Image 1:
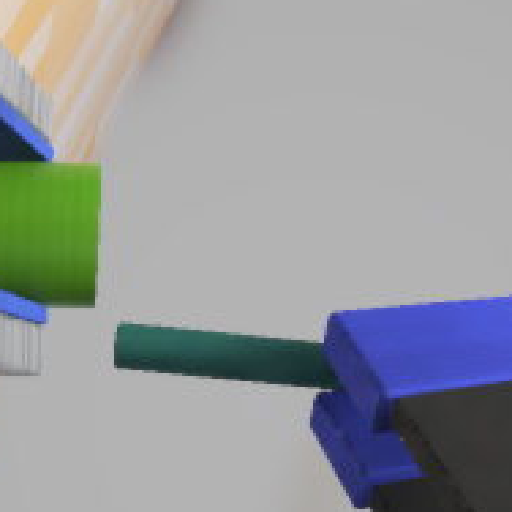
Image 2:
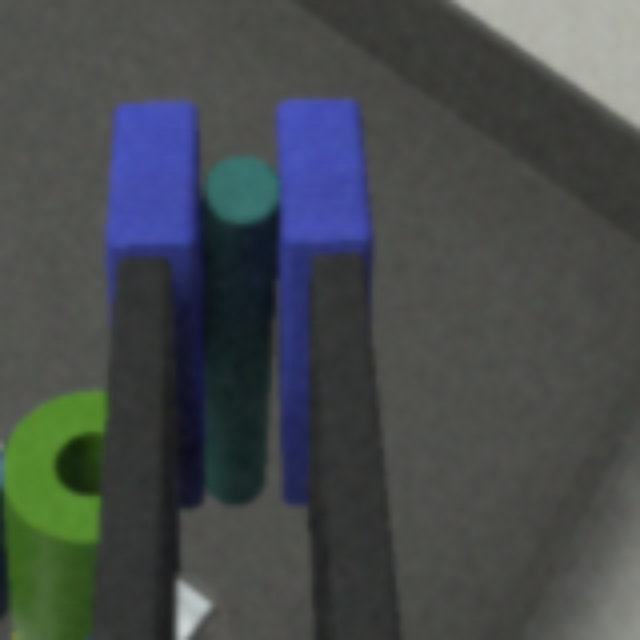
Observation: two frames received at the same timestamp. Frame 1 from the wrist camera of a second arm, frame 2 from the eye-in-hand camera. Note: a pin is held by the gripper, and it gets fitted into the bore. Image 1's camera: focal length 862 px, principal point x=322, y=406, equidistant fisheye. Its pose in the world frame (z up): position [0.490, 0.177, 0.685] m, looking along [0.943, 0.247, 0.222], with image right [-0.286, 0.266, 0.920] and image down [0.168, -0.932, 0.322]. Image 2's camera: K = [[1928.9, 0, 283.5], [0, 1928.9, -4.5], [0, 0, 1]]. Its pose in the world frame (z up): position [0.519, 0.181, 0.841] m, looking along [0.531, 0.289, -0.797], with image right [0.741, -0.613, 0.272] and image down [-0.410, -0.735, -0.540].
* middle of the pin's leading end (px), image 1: x=117, y=345
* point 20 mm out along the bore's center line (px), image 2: x=90, y=321
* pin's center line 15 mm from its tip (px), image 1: x=243, y=357
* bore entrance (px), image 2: x=92, y=464
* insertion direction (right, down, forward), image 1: [-0.96, 0.00, -0.29]
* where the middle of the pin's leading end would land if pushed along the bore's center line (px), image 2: x=234, y=497
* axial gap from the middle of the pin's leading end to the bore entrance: 2.9 mm
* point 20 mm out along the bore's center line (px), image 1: x=270, y=242
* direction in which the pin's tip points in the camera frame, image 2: [-0.03, 0.61, 0.79]

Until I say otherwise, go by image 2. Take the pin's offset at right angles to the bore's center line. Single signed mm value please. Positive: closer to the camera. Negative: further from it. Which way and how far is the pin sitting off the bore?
3.3
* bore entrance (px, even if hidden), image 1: x=96, y=235

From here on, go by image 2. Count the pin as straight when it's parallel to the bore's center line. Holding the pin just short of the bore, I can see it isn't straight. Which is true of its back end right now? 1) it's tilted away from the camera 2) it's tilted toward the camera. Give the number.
2

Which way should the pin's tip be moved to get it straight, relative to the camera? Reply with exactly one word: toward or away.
toward
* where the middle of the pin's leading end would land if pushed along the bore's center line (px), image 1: x=92, y=344
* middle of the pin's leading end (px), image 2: x=235, y=478
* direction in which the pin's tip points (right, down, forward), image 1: [-0.99, -0.10, -0.13]

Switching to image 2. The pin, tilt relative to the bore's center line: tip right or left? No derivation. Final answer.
right

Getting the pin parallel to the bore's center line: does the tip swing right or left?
left

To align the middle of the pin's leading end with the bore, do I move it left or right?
left

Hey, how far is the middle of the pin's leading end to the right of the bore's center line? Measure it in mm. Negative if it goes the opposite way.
12.7
